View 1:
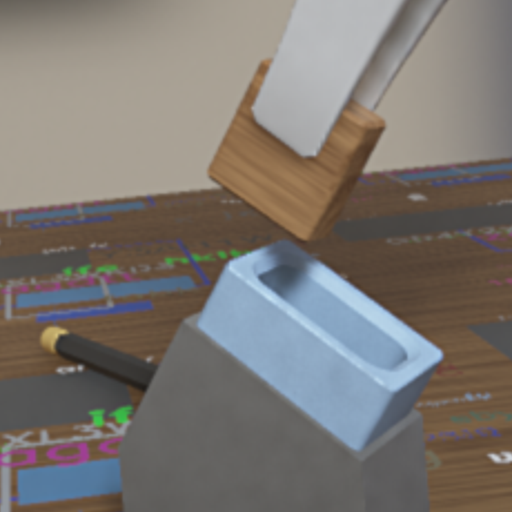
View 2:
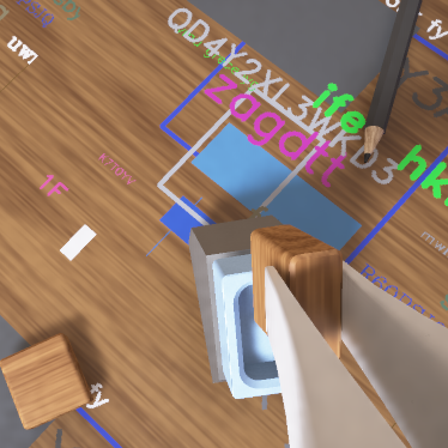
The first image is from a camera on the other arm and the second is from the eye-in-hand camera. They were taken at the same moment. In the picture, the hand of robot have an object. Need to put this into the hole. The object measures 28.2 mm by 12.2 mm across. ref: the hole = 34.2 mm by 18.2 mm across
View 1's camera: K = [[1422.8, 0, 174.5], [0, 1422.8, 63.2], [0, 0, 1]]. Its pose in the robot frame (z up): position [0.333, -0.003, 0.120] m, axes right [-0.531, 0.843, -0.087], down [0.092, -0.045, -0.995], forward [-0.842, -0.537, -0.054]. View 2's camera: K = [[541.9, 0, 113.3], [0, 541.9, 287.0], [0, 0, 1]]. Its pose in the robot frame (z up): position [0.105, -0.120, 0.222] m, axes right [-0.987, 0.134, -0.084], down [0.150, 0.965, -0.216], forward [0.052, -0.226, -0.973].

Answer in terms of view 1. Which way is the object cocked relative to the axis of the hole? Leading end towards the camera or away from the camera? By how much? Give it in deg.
towards, 5.1°
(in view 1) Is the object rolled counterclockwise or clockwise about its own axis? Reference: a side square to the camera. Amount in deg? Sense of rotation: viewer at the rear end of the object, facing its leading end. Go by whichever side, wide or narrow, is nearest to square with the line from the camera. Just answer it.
clockwise, 22.1°
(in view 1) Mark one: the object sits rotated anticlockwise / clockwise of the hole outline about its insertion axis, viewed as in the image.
clockwise
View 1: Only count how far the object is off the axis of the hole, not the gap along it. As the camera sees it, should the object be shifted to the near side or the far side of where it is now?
the near side
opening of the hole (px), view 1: (336, 309)
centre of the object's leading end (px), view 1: (265, 207)
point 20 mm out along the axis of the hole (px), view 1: (378, 232)
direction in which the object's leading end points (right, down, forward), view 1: [-0.41, 0.87, 0.26]
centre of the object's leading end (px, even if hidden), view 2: (272, 274)
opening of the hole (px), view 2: (271, 334)
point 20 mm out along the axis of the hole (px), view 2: (291, 366)
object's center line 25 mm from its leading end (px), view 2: (310, 305)
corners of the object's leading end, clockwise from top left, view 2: (252, 231), (289, 226), (291, 315), (256, 320)
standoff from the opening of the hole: 1.01 cm
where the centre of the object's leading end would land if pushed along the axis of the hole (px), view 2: (263, 263)
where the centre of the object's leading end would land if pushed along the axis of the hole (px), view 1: (245, 245)
